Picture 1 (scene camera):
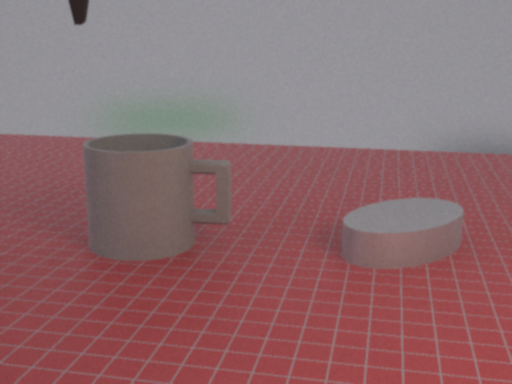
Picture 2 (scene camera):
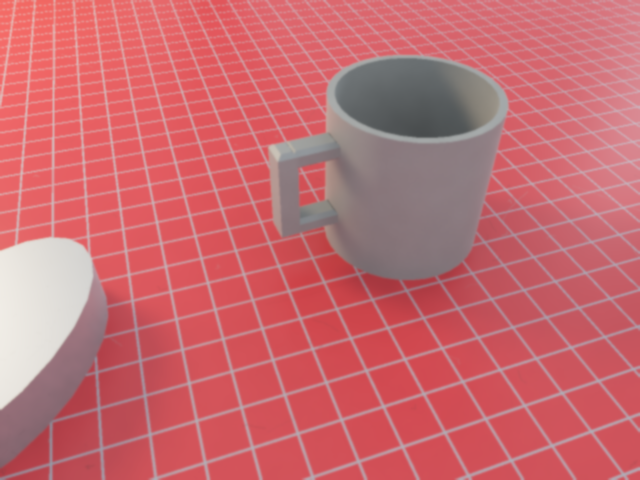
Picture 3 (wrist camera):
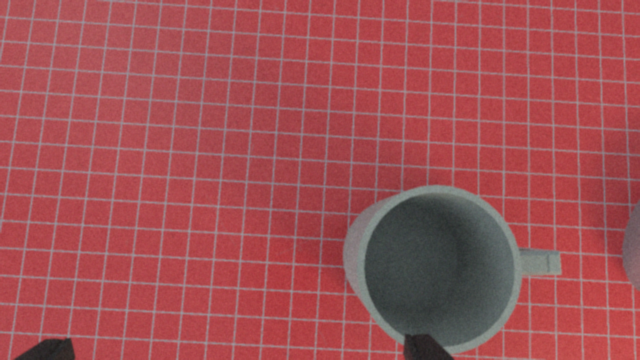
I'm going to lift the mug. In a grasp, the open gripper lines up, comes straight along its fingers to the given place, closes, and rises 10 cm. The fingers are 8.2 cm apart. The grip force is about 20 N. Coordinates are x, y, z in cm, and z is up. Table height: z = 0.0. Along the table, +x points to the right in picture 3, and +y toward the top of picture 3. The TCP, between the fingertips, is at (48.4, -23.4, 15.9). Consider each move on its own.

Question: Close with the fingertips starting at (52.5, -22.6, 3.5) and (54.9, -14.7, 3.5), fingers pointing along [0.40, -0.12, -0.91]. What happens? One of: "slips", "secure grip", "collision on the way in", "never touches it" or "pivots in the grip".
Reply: collision on the way in

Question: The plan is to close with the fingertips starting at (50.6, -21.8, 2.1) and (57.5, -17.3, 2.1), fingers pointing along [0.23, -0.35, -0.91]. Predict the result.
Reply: It slips out as the fingers close.

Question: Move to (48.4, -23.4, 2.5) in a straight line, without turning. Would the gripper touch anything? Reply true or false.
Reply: true
